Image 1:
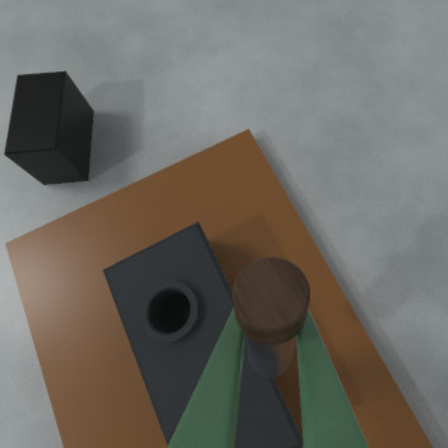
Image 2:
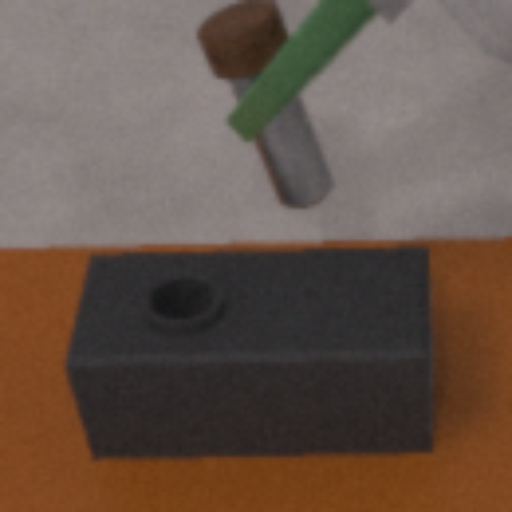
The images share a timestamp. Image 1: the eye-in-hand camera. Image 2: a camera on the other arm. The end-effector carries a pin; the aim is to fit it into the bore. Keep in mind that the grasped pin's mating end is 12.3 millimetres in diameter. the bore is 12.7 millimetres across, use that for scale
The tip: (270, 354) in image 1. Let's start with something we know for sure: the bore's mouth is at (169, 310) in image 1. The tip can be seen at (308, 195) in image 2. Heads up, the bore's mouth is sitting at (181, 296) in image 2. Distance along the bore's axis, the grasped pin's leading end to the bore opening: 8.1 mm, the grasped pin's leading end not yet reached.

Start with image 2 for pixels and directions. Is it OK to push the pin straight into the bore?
No. Tilt the pin's back end 14° right and 11° towards the camera, pivoting on its tip. Move the pin 28.8 mm left and 16.2 mm towards the camera. Then push it straight in.
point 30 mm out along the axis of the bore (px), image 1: (144, 299)
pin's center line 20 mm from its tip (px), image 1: (270, 326)
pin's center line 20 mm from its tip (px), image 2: (273, 109)
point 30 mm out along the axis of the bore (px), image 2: (155, 175)
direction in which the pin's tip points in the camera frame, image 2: [0.29, 0.72, 0.63]
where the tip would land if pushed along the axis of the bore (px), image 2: (312, 226)
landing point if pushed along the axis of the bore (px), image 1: (270, 354)
